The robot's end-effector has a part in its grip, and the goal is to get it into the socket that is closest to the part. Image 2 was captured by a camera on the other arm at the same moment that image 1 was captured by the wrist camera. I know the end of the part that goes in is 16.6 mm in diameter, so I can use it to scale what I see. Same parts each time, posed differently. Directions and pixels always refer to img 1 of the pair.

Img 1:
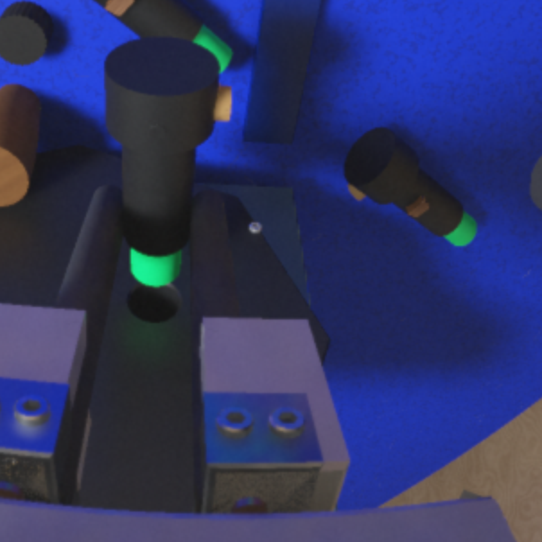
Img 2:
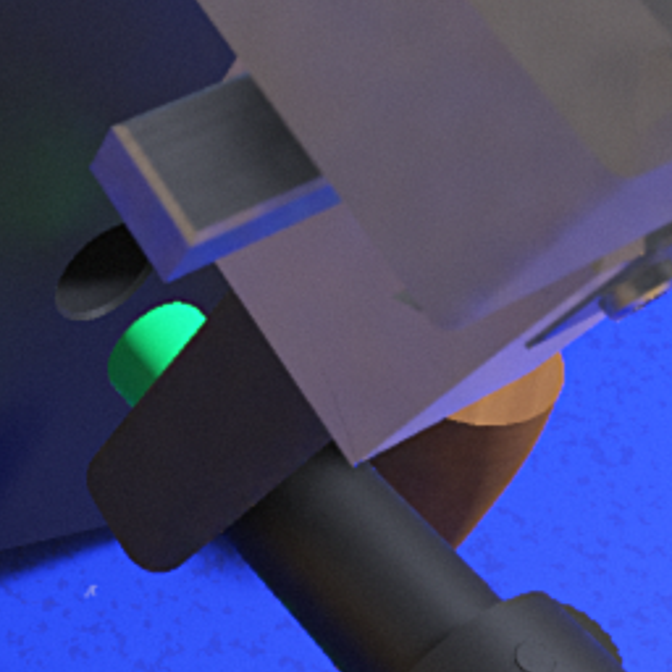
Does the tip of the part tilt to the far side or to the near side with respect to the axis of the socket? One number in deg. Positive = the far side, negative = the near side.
0.0
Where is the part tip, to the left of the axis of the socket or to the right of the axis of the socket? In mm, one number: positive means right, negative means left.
0
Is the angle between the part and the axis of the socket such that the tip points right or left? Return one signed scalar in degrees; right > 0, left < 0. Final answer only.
0.0

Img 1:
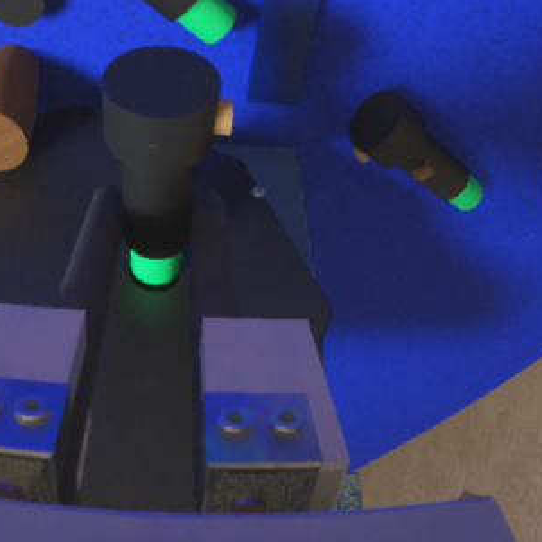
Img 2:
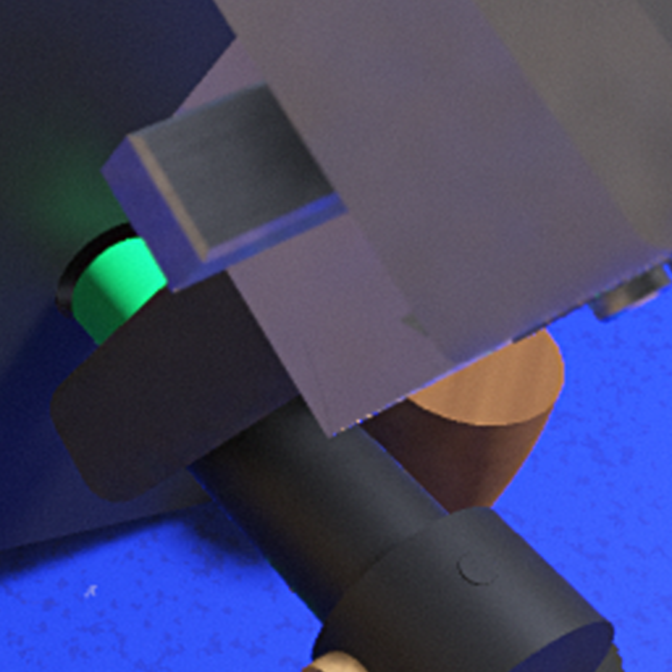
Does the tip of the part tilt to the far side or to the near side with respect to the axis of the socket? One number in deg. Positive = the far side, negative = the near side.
0.0
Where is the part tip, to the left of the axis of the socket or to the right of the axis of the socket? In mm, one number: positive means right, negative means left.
0
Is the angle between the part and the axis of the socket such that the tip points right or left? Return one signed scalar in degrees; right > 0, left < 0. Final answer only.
-0.2
